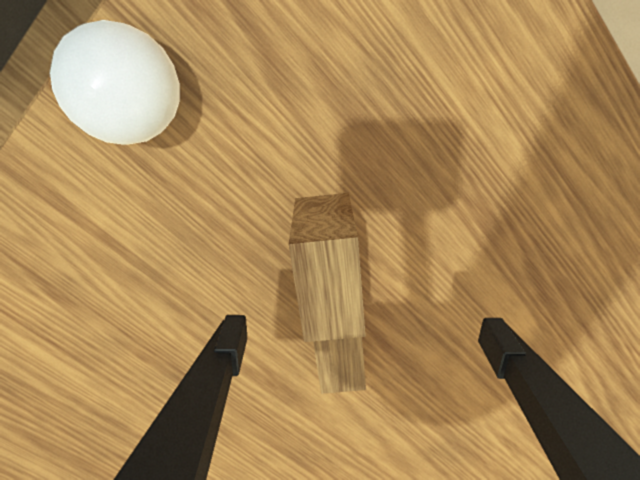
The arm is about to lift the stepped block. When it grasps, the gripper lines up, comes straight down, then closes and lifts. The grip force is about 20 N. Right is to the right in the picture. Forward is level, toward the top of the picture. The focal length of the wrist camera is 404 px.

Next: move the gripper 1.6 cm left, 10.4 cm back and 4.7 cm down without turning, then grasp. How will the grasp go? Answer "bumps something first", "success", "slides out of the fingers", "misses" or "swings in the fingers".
misses

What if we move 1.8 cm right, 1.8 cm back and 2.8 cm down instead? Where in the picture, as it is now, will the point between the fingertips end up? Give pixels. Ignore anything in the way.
(393, 320)

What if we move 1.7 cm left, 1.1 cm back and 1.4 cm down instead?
(321, 328)

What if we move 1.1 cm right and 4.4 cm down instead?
(377, 272)

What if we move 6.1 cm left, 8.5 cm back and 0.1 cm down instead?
(233, 463)

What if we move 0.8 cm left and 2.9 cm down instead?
(340, 288)

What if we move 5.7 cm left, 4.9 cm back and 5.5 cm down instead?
(253, 336)

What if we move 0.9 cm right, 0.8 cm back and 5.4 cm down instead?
(370, 275)
